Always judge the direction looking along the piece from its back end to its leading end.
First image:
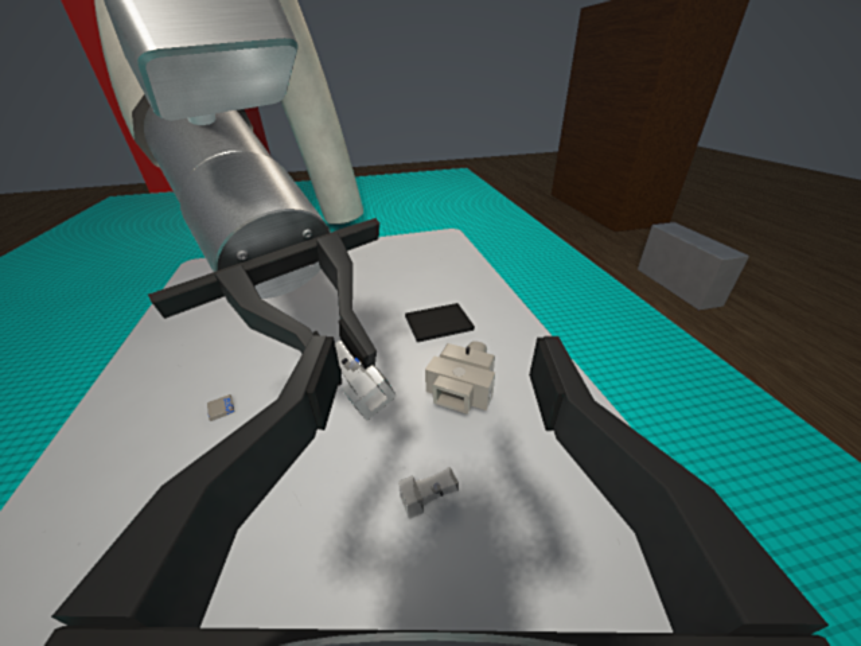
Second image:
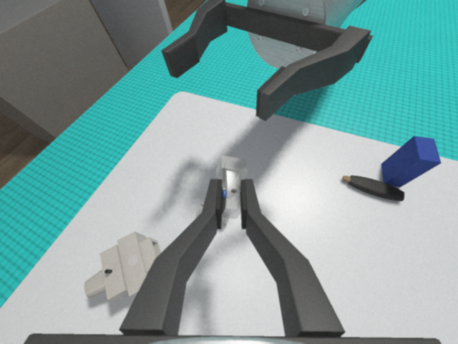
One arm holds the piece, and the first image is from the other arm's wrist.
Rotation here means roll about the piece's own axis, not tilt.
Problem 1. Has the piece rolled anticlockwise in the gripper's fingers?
No
